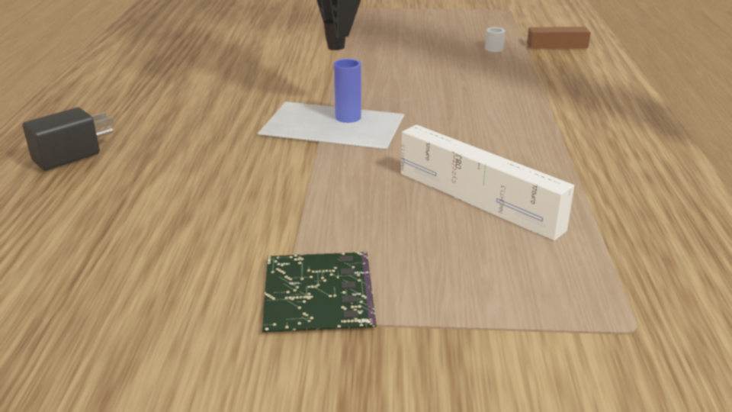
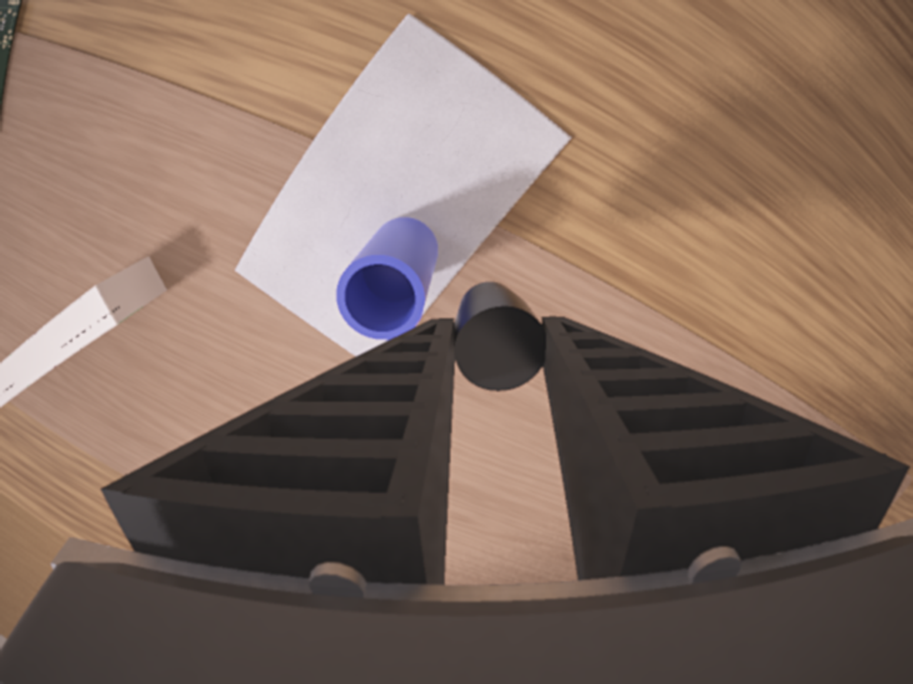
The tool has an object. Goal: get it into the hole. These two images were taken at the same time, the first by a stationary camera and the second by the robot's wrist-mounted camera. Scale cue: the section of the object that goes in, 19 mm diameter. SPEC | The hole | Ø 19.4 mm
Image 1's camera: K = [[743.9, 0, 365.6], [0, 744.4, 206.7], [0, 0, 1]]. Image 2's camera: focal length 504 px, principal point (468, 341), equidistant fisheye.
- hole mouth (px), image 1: (347, 63)
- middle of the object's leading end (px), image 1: (336, 48)
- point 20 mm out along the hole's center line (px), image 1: (347, 41)
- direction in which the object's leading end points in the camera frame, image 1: [0.04, 0.89, 0.45]
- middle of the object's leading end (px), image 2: (488, 309)
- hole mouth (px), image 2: (379, 298)
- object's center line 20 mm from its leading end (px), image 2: (499, 342)
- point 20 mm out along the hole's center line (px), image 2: (364, 329)
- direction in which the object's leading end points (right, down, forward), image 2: [-0.08, -0.42, 0.91]
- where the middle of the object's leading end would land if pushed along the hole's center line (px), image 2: (488, 303)
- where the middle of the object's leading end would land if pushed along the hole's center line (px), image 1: (336, 53)
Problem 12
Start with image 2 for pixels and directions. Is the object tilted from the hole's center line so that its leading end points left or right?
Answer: left
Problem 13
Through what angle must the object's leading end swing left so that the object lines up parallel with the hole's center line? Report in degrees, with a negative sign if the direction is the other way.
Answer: -5.0
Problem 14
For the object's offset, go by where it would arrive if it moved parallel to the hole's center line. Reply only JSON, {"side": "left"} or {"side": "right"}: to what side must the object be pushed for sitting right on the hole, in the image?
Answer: {"side": "left"}
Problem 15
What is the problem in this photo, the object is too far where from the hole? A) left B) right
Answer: B
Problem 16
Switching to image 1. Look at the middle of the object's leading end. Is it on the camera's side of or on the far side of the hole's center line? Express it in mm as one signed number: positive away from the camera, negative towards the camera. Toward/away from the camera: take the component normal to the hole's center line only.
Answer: 27.1
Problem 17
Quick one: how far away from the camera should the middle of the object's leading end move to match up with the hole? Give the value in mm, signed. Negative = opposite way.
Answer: -27.1
